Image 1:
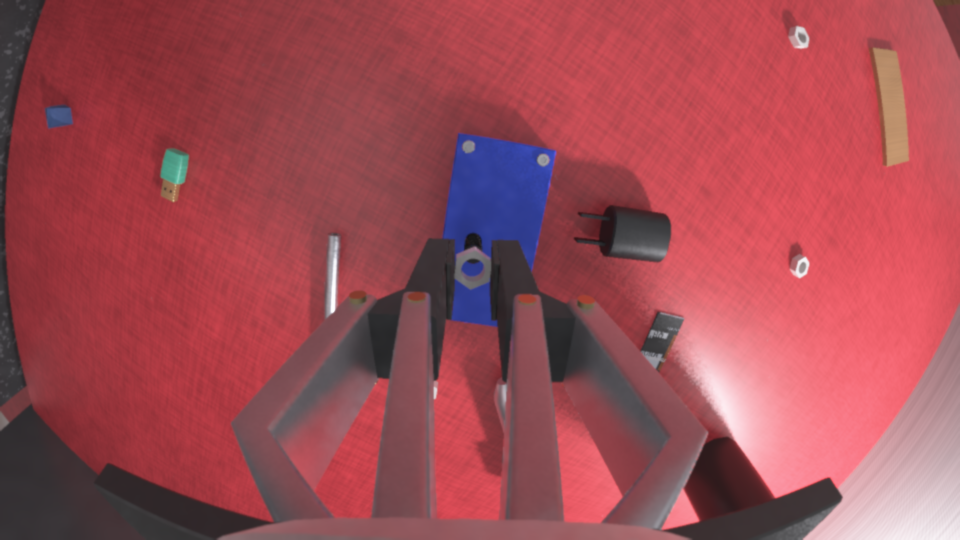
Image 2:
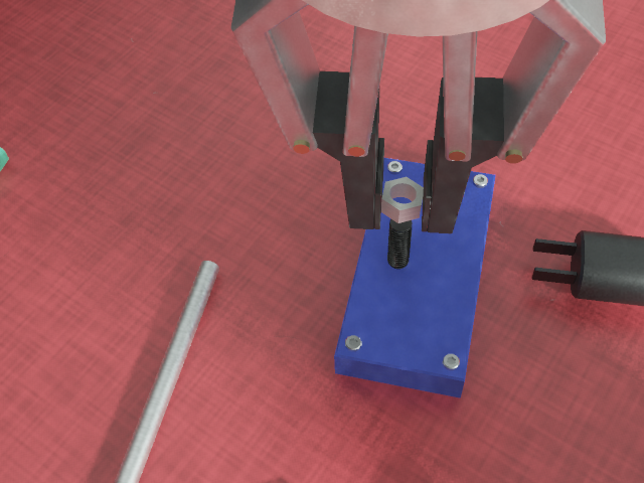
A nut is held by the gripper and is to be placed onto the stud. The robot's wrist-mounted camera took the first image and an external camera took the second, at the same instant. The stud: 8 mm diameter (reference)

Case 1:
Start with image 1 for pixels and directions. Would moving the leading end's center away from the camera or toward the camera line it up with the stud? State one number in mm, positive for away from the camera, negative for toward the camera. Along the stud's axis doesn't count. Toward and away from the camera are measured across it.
-1.2
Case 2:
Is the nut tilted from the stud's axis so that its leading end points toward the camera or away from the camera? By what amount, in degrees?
3.5° away
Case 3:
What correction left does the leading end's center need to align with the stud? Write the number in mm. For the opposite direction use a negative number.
-0.3
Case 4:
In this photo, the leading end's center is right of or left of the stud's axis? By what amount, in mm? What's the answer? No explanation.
0.3 mm left
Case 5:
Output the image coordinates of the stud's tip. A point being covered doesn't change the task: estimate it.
(473, 254)
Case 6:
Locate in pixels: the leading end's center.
(472, 265)
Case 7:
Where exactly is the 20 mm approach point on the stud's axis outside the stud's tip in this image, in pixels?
(473, 270)
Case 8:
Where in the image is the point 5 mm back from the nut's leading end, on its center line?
(472, 268)
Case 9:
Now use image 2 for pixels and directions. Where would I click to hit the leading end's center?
(401, 206)
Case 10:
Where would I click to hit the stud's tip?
(400, 222)
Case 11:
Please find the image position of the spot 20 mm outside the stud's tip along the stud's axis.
(403, 186)
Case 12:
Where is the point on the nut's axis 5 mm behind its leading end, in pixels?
(402, 197)
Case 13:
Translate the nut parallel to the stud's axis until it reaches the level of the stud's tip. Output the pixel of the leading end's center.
(399, 225)
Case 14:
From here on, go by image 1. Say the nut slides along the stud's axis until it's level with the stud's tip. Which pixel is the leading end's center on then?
(472, 257)
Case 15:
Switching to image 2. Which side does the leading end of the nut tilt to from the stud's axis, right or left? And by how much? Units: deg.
2.5° left
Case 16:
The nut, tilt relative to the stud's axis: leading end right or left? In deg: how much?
2.5° left
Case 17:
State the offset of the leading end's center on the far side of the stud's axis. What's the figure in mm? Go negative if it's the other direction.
-1.2
